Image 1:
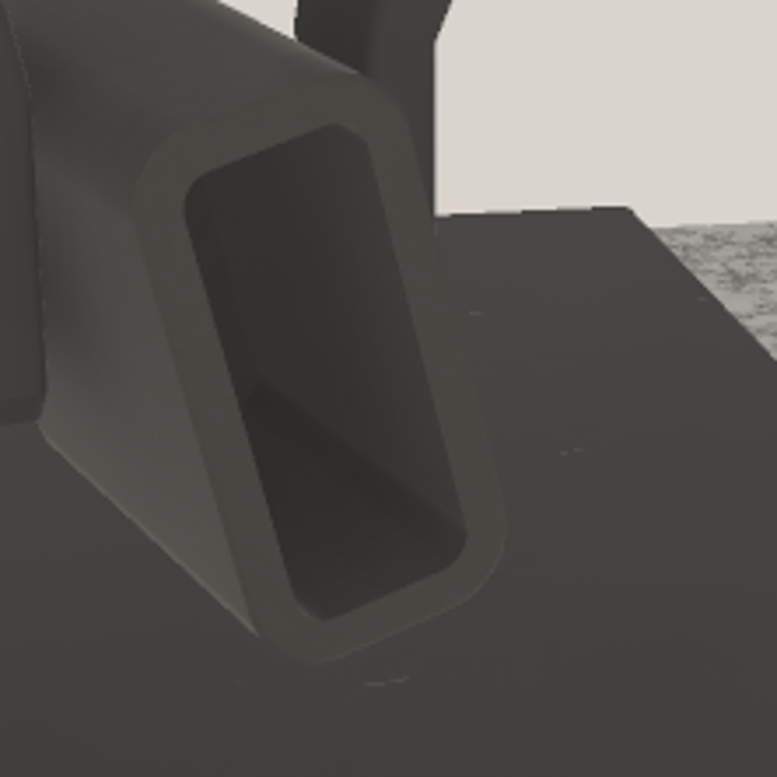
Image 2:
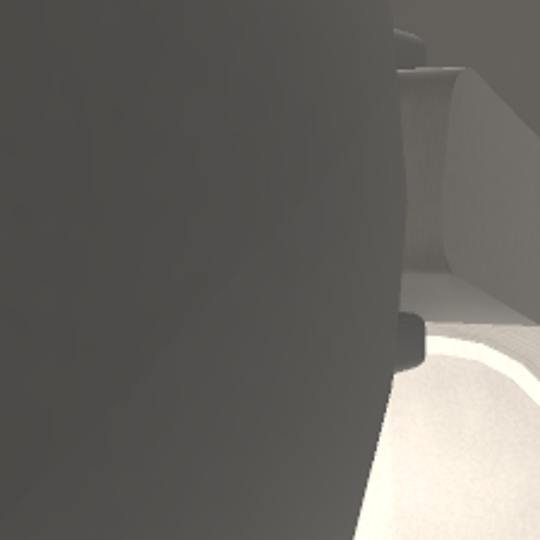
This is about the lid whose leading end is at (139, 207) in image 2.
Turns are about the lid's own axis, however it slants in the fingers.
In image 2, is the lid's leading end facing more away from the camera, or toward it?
away

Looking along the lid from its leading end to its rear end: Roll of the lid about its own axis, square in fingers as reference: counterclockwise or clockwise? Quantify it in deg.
counterclockwise, 14°

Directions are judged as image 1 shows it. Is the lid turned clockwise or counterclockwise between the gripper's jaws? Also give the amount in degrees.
counterclockwise, 14°
